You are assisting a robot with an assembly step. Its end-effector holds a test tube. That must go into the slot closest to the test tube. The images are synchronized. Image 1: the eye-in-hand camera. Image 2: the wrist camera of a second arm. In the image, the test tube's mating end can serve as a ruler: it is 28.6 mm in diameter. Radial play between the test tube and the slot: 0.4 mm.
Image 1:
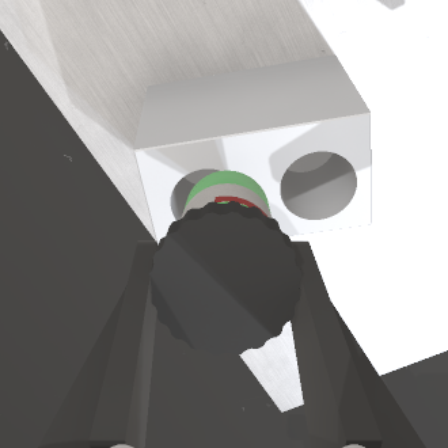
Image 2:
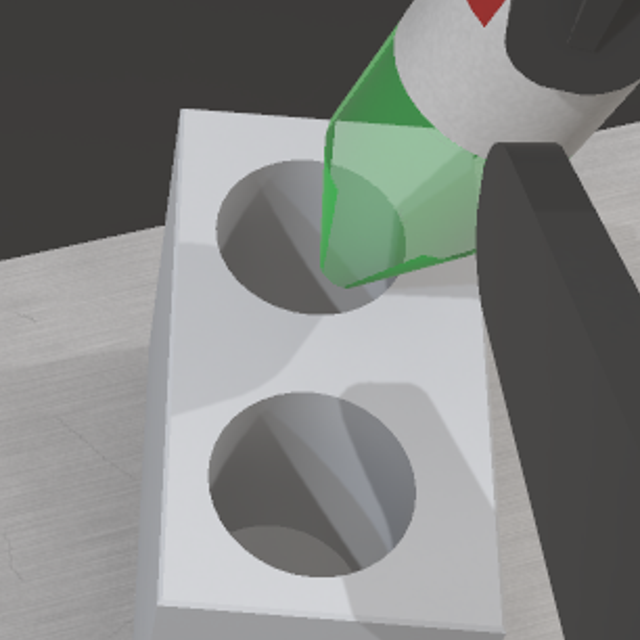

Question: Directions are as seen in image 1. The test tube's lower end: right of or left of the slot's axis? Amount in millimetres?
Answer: 7.7 mm right
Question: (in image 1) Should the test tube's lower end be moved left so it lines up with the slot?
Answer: Yes
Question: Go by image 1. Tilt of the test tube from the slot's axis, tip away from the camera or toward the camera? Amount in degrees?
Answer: 16° away
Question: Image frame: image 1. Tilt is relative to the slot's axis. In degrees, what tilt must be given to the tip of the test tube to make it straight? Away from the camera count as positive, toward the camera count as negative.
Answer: -16°
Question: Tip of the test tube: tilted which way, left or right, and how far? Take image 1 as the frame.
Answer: 2° to the right
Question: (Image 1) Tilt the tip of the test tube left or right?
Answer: Left
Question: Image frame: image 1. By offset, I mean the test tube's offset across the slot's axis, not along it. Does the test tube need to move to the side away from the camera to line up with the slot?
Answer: Yes
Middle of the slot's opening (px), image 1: [207, 203]
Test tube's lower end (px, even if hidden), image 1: [227, 195]
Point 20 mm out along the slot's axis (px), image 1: [208, 230]
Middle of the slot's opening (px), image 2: [311, 235]
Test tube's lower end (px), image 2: [341, 267]
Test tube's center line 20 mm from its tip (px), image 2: [400, 194]
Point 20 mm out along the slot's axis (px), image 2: [330, 155]
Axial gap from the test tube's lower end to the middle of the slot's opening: 3.7 mm
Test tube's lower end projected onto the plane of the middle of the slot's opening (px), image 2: [337, 281]
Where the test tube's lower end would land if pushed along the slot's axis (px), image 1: [227, 191]
